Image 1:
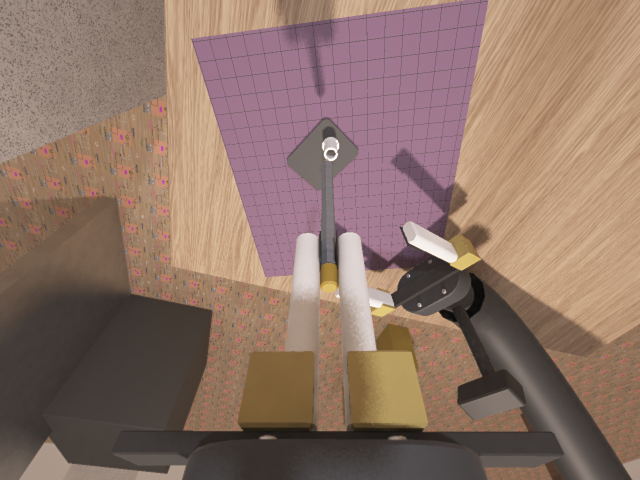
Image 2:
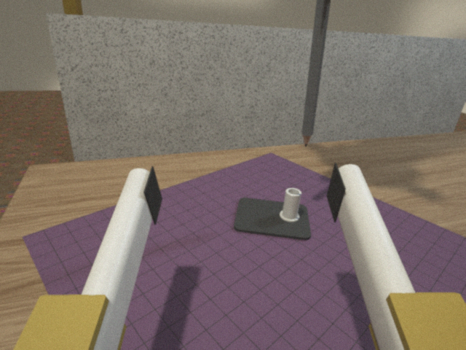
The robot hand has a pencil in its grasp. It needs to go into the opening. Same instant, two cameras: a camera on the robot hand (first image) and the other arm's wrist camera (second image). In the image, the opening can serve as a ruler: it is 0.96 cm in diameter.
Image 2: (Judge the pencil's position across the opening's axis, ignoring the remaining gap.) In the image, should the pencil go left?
Yes
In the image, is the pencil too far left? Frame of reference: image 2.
No
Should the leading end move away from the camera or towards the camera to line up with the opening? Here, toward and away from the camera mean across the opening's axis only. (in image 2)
Towards
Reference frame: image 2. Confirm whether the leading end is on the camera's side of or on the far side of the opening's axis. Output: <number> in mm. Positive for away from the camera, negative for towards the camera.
10.3
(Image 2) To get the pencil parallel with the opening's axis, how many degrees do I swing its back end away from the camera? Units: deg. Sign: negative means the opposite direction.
4.7
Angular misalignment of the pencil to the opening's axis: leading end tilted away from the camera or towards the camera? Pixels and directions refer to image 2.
Away
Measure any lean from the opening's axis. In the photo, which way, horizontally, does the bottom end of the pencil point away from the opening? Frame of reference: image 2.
Right
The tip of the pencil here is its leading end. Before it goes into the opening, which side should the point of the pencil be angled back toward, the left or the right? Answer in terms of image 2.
It should be angled back toward the left.
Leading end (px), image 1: (327, 158)
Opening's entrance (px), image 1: (330, 154)
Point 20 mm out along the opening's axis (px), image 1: (331, 162)
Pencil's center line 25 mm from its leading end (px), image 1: (327, 173)
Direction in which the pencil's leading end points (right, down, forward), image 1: [0.01, -0.67, 0.74]
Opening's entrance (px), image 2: (293, 191)
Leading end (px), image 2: (305, 146)
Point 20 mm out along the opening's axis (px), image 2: (297, 170)
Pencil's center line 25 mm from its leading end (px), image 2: (309, 117)
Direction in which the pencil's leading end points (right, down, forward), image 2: [0.01, 0.86, 0.51]
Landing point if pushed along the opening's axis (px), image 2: (298, 186)
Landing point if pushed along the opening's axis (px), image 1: (327, 143)
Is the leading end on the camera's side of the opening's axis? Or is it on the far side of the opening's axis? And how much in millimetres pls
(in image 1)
10.2 mm to the camera's side
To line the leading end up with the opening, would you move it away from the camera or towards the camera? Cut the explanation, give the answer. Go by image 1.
Away
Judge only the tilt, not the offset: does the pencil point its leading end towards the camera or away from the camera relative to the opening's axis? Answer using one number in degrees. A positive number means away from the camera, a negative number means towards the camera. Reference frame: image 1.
-5.5
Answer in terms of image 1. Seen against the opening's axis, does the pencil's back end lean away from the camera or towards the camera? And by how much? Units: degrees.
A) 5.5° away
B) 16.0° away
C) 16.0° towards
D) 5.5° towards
A
